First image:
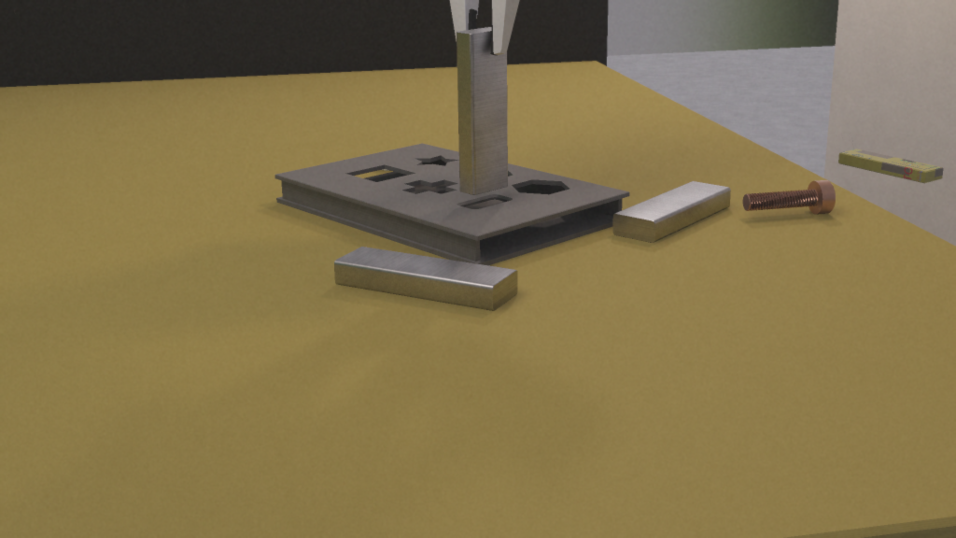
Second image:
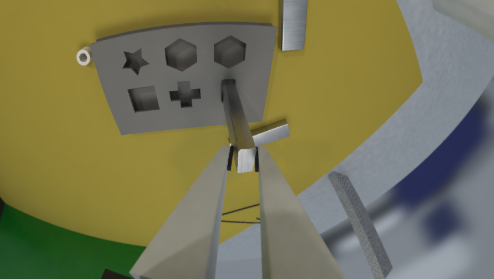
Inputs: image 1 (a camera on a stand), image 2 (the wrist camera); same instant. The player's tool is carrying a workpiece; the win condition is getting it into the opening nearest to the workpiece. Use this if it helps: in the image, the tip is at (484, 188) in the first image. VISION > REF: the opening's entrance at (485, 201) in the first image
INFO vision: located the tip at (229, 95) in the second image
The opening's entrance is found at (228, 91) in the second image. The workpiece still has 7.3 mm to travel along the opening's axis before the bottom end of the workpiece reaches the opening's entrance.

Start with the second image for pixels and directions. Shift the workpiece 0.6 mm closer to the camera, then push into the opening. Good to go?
Yes. It's already straight, so go ahead.
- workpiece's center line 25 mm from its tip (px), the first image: (483, 143)
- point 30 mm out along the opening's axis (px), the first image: (484, 147)
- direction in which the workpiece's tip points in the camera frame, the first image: [0.02, 0.95, 0.32]
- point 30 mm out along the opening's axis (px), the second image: (232, 108)
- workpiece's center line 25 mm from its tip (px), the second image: (233, 110)
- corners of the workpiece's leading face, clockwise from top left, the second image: (223, 84), (236, 84), (234, 105), (223, 106)
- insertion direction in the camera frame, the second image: [-0.23, -0.70, 0.68]
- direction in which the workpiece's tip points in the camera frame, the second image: [-0.22, -0.70, 0.68]
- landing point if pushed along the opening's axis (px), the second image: (228, 92)
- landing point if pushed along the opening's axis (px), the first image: (484, 201)
